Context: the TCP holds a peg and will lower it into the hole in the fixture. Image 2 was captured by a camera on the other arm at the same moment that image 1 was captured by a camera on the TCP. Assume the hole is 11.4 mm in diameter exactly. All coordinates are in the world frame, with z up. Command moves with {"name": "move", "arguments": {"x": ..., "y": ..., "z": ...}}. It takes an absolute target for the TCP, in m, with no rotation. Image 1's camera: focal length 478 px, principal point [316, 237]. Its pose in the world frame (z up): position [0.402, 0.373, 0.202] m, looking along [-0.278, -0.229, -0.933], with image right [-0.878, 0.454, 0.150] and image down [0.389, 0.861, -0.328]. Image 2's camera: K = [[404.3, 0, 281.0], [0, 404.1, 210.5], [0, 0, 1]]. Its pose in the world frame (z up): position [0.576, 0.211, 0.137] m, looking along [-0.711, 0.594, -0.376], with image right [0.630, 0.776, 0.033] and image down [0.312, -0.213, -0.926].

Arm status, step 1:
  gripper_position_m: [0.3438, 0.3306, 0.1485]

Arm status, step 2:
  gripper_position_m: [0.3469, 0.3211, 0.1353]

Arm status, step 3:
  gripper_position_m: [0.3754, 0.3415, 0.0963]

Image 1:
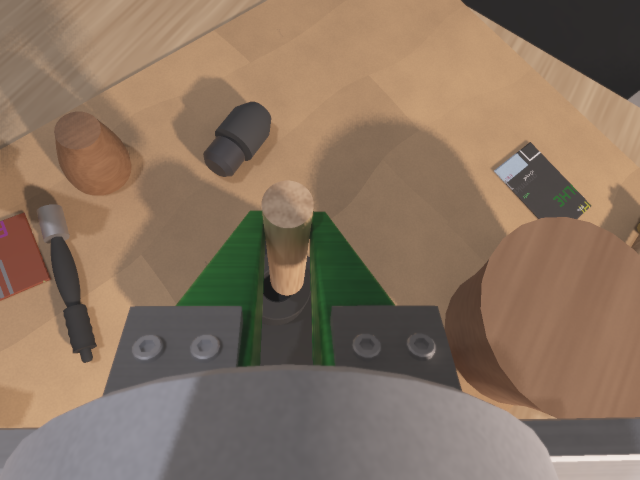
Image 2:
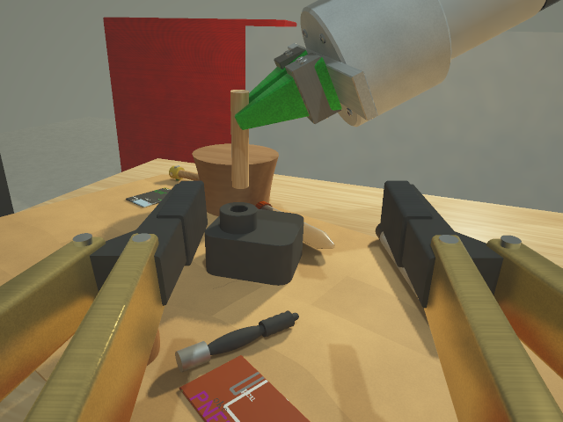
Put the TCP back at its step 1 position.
{"name": "move", "arguments": {"x": 0.3438, "y": 0.3306, "z": 0.1485}}
